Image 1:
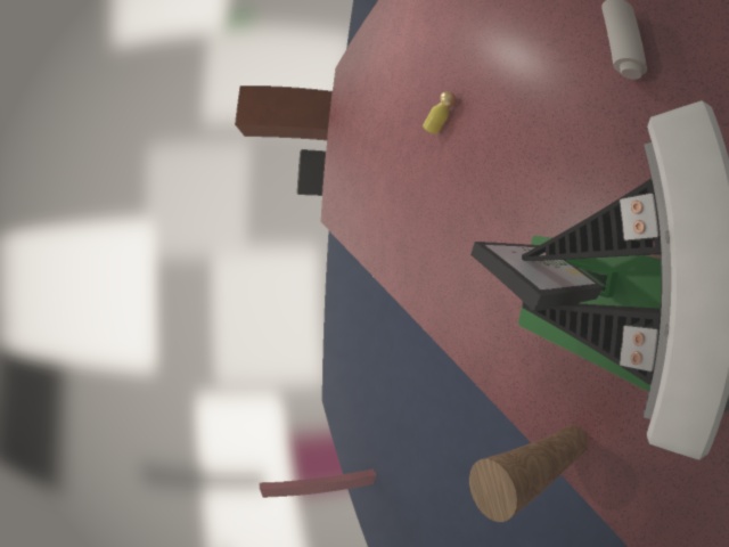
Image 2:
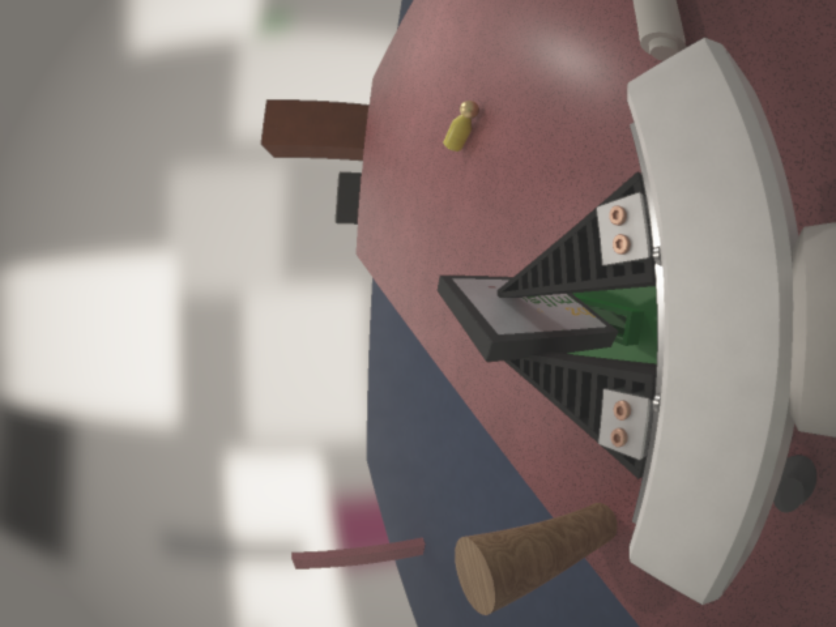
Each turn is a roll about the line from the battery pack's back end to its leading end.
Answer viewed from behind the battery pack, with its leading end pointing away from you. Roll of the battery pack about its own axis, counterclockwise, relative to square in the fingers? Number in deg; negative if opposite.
-31
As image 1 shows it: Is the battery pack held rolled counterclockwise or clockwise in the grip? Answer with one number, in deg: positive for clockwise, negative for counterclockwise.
+31
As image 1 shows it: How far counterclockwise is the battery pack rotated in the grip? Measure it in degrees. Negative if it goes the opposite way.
-31
